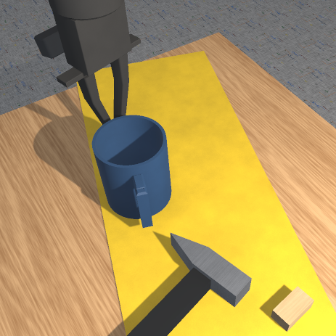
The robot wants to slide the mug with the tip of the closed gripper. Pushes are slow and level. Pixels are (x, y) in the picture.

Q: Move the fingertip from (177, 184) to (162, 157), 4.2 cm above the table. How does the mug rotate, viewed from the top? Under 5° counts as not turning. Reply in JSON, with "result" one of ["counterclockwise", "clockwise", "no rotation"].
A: {"result": "counterclockwise"}

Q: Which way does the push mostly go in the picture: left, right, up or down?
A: up
